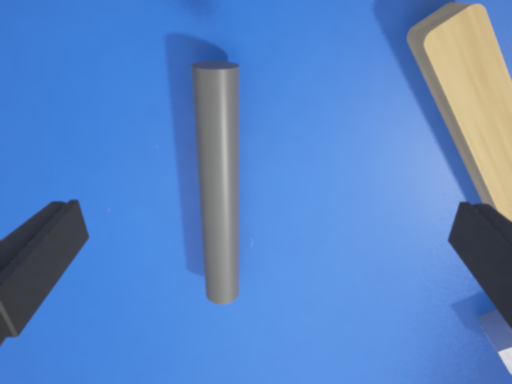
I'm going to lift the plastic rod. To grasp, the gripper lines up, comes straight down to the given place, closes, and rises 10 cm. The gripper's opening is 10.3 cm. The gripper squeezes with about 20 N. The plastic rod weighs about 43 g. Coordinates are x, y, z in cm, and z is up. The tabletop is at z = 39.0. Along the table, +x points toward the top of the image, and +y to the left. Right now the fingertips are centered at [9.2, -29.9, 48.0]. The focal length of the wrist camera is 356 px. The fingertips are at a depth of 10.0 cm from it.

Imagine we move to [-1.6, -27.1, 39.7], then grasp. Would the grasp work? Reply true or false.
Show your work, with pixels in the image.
Open fingertips: [140, 286] and [301, 288]
Their height above the table: 0.7 cm
Way in: clear.
The fingers overlap it by 1.4 cm from their tips.
Width at the pads: 2.0 cm
Once gripped, the pads press on it head-on.
Weight: about 43 g
Center of mass: [219, 198], 6.6 cm horizontally from the middle of where it's gripped
The pads can hold that.
Answer: true

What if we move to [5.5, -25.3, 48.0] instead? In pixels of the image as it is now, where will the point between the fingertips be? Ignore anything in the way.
[127, 309]

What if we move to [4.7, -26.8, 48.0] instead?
[173, 327]

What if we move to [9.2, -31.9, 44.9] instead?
[320, 171]

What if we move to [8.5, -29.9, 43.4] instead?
[265, 171]
